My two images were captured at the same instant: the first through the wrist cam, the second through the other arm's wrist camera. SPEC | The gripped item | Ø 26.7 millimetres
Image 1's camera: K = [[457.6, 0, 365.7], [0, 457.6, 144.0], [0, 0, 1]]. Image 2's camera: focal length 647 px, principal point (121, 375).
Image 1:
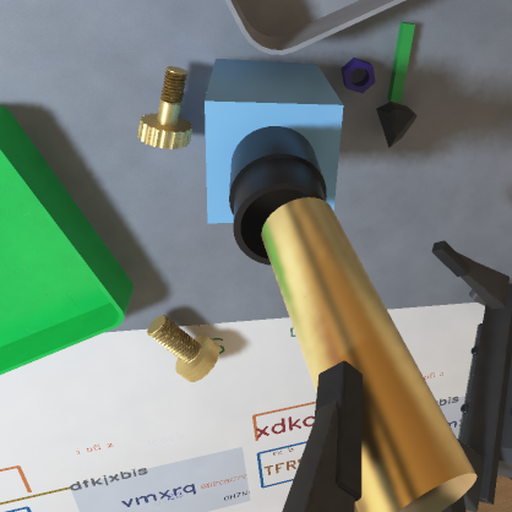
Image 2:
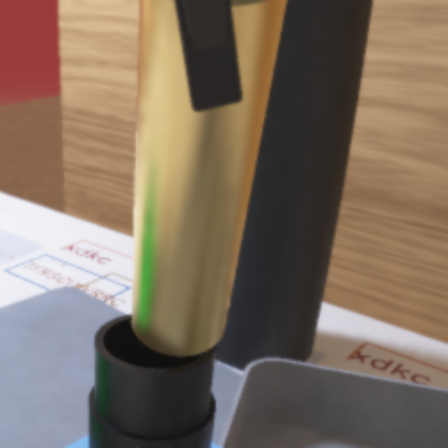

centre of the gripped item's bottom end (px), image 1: (298, 226)
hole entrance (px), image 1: (283, 225)
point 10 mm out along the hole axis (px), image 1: (285, 241)
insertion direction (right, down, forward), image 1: [-0.24, -0.38, 0.89]
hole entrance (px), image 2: (155, 340)
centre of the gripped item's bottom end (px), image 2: (178, 320)
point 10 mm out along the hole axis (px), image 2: (156, 310)
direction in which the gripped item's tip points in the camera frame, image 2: [0.00, 0.63, 0.78]
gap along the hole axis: 7 mm
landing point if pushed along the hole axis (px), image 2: (176, 342)
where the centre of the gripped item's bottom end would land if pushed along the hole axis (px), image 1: (296, 216)
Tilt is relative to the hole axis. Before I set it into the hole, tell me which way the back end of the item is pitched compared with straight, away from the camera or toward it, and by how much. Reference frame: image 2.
Toward the camera by 18°
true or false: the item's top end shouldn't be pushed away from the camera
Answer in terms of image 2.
false
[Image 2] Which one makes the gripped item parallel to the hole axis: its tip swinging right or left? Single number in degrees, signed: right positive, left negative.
1
